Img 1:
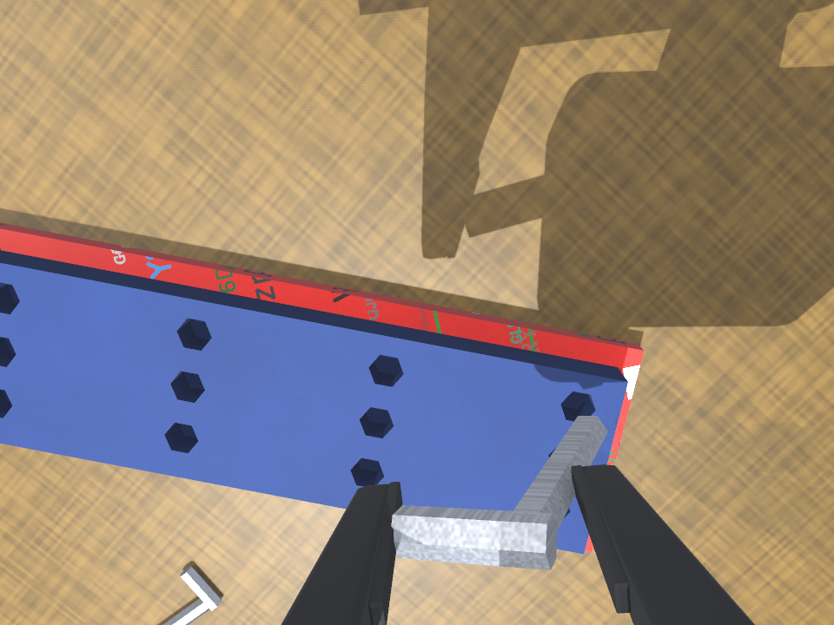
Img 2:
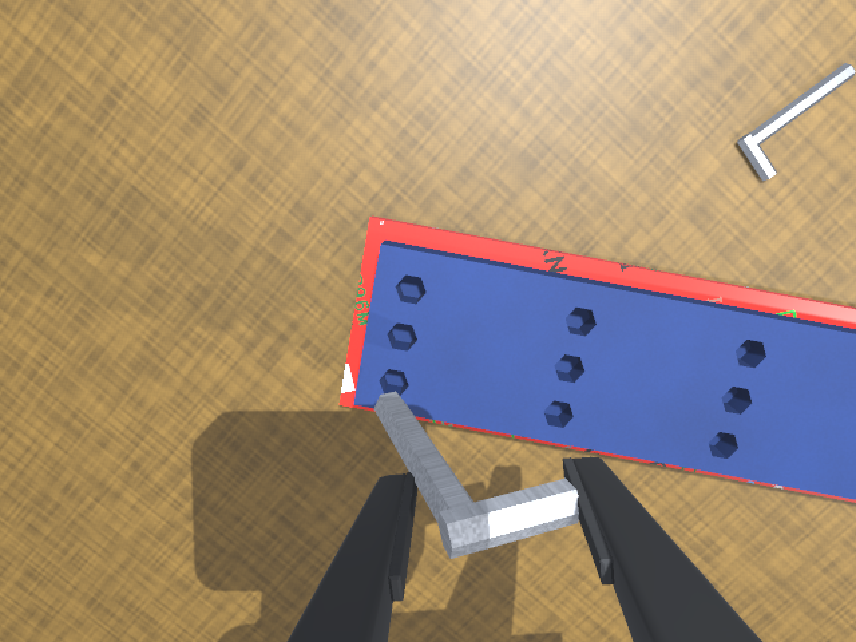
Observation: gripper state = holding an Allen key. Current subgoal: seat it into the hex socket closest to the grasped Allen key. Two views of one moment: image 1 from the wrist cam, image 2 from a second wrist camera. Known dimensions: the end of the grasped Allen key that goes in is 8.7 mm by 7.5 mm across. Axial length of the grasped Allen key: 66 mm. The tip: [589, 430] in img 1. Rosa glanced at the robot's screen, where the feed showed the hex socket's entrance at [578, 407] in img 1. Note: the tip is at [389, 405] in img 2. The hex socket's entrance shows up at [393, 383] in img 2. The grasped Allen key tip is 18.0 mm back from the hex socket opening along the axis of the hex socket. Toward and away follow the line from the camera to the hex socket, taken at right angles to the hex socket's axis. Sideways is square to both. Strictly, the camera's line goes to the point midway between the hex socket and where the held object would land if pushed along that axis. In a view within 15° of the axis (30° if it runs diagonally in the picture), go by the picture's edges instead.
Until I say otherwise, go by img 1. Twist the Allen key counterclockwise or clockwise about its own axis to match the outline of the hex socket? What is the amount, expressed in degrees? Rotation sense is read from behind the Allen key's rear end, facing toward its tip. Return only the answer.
17° clockwise

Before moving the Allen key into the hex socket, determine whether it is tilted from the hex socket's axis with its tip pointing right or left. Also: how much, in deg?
15° right

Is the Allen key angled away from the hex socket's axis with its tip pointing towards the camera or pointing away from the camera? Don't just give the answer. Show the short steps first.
Tip at [589, 430]
50 mm back along its center line: [540, 512]
If it were straight, that would be at [640, 539]
The difference has a component of 54.7 px towards the camera
At about 5.43 px/mm, that's 54.7 / 5.43 = 10.1 mm
Its rear end leans asin(10.1 / 50) = 12° that way, so its tip points away from the camera
Answer: away

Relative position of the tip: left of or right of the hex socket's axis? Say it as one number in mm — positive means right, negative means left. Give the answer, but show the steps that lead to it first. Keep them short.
Tip at [589, 430], hex socket at [578, 407]
Gap along the axis ≈ 18.0 mm
Pushed straight in, it lands at [576, 405]
Its miss has a component of 0.2 px left
Scale that way ≈ 3.99 px/mm
Offset = 0.2 / 3.99 = 0.1 mm
Answer: -0.1
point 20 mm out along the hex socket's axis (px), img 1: [592, 436]
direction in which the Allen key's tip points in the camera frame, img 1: [0.37, -0.14, 0.92]
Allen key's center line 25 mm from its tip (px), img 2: [413, 444]
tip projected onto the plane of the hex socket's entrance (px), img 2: [395, 385]
